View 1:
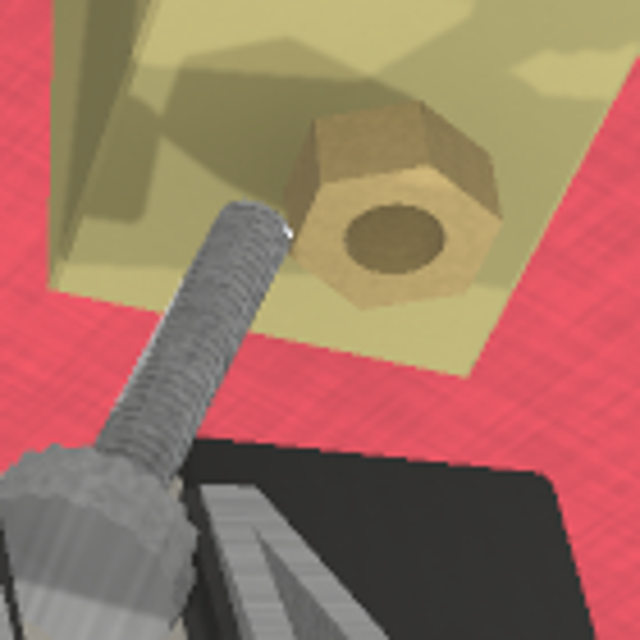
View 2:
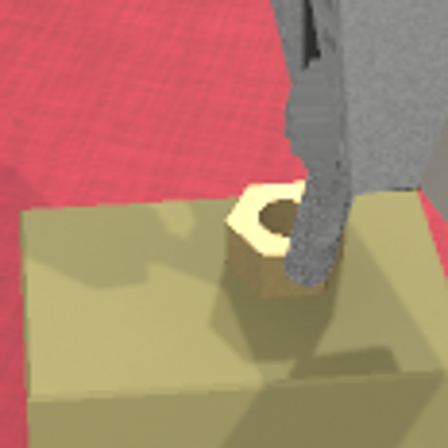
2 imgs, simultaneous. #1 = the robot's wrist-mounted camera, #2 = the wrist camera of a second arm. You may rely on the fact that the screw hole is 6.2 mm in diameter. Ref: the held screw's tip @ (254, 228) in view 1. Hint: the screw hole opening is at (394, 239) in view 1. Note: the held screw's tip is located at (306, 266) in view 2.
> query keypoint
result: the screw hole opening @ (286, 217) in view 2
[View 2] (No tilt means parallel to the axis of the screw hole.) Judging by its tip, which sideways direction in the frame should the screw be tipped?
Right
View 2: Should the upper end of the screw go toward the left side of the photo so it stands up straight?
Yes
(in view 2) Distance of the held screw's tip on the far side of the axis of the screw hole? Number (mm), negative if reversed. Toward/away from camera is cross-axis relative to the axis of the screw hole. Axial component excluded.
-8.6
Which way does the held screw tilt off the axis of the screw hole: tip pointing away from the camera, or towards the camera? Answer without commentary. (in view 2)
away
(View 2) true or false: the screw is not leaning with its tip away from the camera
false
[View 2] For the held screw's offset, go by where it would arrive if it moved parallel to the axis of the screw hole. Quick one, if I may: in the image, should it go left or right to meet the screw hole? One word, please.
left
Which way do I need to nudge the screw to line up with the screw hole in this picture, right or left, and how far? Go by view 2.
Left, 2.4 mm
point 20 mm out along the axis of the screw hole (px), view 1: (426, 476)
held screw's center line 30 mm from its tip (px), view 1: (90, 544)
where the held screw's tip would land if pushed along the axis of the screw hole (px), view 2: (306, 273)
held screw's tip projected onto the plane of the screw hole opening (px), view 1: (254, 218)
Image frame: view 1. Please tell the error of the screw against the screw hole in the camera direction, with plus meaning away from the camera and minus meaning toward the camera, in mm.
-2.6 mm
